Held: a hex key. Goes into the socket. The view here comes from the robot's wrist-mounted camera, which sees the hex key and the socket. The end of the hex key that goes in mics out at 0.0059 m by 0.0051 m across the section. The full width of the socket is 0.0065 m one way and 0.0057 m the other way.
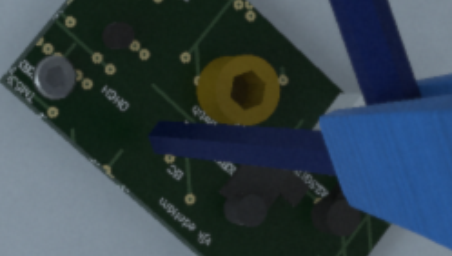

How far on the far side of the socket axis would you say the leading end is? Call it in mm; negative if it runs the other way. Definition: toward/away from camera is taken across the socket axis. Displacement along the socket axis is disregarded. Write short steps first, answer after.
Leading end at (164, 138), socket at (248, 90)
Gap along the axis ≈ 1.6 mm
Pushed straight in, it lands at (161, 137)
Its miss has a component of 84.5 px to the near side
Scale that way ≈ 5.92 px/mm
Offset = 84.5 / 5.92 = 14.3 mm
=> -14.3

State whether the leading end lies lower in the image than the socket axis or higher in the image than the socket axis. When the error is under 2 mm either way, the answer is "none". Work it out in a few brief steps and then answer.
Leading end at (164, 138), socket at (248, 90)
Gap along the axis ≈ 1.6 mm
Pushed straight in, it lands at (161, 137)
Its miss has a component of 51.5 px toward the bottom of the picture
Scale that way ≈ 6.37 px/mm
Offset = 51.5 / 6.37 = 8.1 mm
=> lower

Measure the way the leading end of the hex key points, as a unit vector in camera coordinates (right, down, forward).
[-0.33, 0.00, 0.94]

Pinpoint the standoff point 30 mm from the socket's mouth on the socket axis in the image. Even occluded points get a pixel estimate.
(332, 90)

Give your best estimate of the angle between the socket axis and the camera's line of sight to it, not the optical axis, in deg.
23°

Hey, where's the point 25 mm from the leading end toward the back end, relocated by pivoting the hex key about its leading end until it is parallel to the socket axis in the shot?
(226, 143)

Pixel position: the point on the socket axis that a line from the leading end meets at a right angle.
(252, 90)
